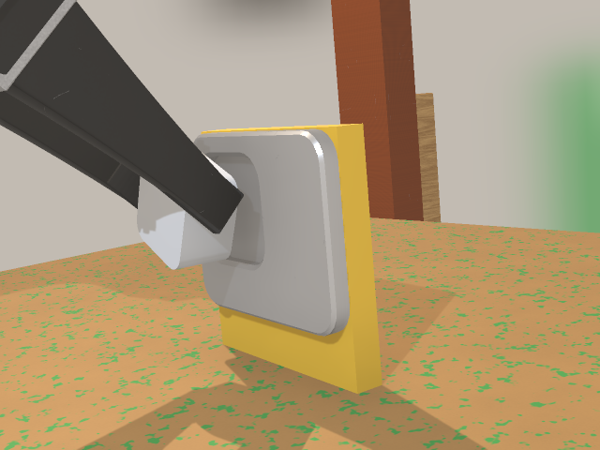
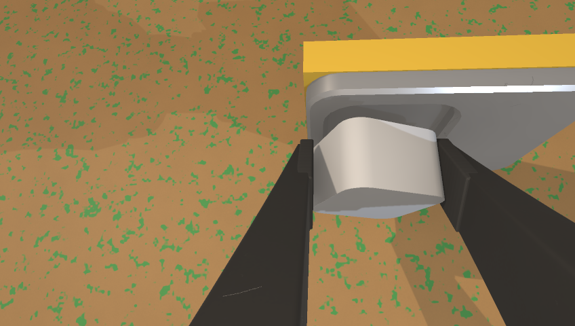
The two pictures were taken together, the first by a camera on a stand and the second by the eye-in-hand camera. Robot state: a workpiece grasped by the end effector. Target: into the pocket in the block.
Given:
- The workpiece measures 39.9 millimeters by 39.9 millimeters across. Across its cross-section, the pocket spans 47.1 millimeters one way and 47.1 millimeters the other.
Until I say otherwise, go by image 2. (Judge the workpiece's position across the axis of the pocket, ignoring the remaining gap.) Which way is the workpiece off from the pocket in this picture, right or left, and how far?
Left, 6.1 mm

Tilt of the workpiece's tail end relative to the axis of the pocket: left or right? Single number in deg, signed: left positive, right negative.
-0.4

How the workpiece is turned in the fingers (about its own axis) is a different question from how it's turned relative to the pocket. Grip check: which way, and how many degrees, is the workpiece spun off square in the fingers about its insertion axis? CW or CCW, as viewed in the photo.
CW 23.2°

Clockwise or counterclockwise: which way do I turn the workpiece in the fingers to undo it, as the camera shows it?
counterclockwise

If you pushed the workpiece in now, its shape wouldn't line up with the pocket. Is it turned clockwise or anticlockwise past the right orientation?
It's turned clockwise past it.

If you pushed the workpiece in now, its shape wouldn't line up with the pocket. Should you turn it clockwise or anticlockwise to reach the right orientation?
Turn it anticlockwise.

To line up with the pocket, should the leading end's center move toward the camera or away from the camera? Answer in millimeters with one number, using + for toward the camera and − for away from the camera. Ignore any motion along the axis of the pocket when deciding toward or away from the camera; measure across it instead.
-4.0

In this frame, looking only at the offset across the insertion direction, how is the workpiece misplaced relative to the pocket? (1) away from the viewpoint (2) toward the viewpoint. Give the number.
2
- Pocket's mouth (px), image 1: (229, 210)
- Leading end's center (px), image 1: (211, 204)
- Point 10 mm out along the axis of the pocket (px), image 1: (210, 213)
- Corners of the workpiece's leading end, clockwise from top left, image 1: (193, 145), (240, 183), (229, 265), (185, 224)
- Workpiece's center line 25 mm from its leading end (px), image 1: (160, 213)
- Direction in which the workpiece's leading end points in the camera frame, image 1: [0.80, -0.15, 0.58]
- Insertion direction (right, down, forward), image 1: [0.80, -0.16, 0.57]
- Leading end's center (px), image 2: (369, 144)
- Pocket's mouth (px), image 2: (384, 135)
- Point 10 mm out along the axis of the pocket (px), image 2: (386, 157)
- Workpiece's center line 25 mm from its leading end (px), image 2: (373, 204)
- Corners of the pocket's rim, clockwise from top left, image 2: (329, 108), (465, 106), (426, 156), (326, 156)
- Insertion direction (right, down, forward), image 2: [0.03, -0.94, 0.35]
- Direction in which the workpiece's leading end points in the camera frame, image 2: [0.02, -0.93, 0.36]
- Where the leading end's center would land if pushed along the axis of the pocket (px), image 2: (369, 132)
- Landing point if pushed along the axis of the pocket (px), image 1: (221, 203)
